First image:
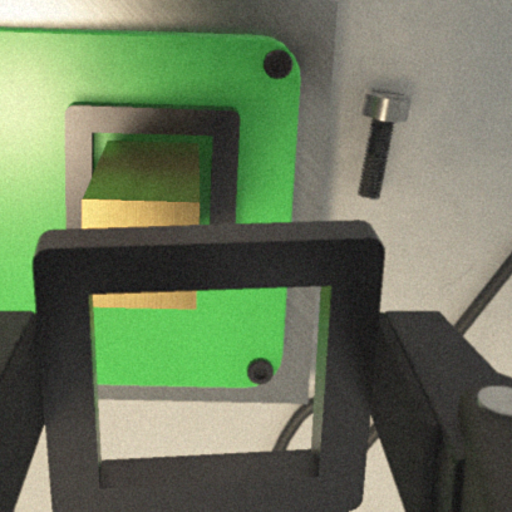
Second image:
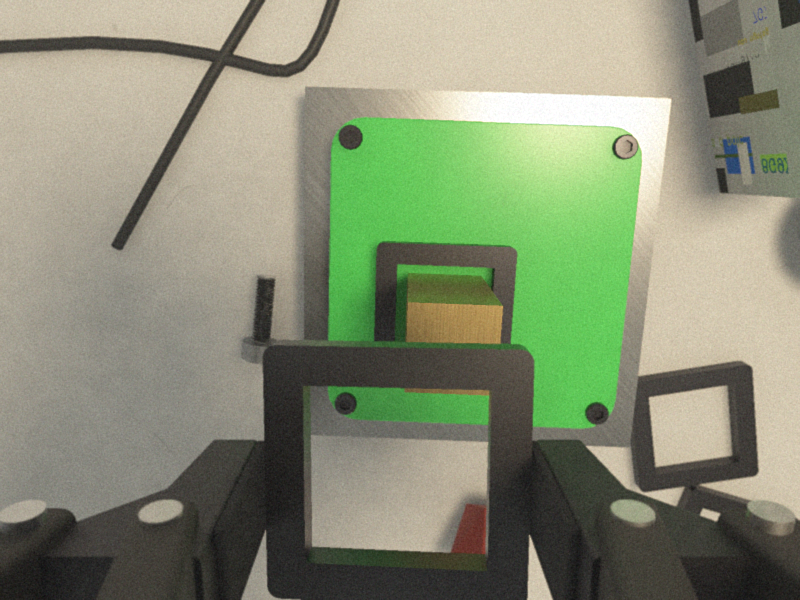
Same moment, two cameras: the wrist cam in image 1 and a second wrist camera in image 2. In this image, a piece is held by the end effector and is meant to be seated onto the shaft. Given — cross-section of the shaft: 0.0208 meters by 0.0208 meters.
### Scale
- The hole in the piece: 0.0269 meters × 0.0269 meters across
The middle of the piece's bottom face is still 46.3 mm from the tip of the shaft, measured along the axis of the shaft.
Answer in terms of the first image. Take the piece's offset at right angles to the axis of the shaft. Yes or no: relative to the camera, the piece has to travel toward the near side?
No

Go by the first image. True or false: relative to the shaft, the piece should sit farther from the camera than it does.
True

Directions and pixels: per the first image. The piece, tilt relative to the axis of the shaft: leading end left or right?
left

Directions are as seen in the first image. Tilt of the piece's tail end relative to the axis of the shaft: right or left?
right

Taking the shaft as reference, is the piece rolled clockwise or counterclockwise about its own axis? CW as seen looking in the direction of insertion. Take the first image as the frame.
counterclockwise

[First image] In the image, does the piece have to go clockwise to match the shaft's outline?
Yes.

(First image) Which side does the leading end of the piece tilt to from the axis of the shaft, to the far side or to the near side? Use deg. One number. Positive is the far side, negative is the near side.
-5

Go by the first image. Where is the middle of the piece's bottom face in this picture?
(207,365)

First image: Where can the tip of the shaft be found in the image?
(140,255)

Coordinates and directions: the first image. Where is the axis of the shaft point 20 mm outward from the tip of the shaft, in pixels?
(131,306)

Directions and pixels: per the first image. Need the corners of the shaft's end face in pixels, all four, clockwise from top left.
(82,199), (199,202), (196,309), (82,306)

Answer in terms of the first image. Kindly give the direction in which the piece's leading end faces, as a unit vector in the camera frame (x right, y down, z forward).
[-0.08, -0.34, 0.94]

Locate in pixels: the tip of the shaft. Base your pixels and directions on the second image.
(452,349)

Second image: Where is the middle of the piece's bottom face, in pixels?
(398,466)

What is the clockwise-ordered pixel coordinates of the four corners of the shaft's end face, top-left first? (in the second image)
(408,302), (502,305), (496,395), (404,392)

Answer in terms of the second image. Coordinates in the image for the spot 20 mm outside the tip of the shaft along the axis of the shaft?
(460,378)

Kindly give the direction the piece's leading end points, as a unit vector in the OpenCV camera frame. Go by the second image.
[0.08, -0.11, 0.99]

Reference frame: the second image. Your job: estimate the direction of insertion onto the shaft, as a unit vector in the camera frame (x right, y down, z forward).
[0.02, -0.20, 0.98]

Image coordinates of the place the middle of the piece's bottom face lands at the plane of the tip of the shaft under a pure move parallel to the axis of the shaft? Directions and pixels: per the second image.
(401,371)

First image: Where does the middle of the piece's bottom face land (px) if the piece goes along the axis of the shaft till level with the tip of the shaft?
(203,228)

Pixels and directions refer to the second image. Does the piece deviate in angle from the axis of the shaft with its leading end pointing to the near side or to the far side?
far side

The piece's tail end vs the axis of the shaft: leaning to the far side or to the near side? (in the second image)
near side
